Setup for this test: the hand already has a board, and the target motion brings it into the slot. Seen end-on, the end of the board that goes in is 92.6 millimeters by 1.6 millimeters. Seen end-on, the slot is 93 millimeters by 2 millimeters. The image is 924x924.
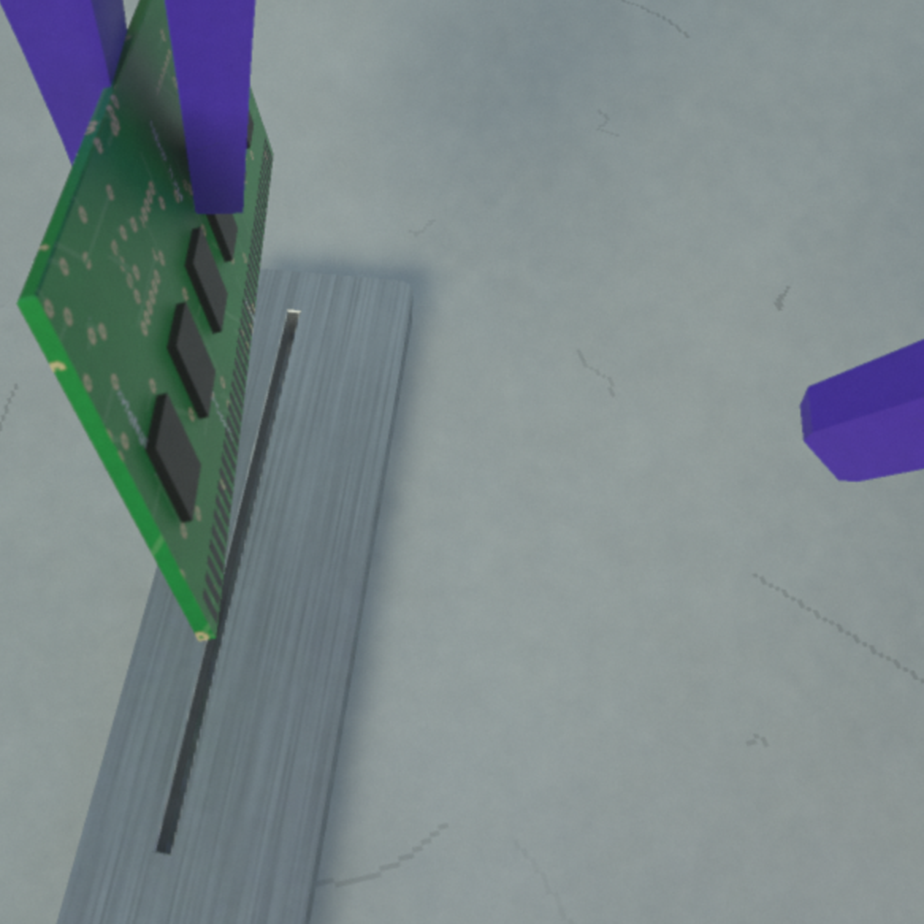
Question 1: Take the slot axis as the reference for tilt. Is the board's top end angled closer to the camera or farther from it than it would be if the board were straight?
It's angled farther from the camera.

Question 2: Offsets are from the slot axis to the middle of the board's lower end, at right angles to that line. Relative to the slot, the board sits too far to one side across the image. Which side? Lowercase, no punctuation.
right

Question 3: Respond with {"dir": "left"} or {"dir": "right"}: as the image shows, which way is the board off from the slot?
{"dir": "right"}

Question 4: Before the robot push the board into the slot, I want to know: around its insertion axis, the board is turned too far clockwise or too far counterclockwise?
Too far counterclockwise

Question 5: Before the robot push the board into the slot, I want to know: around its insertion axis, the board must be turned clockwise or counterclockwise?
Clockwise

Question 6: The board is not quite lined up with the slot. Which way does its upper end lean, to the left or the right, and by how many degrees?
To the left, 11°

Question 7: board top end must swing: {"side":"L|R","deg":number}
{"side":"R","deg":11}
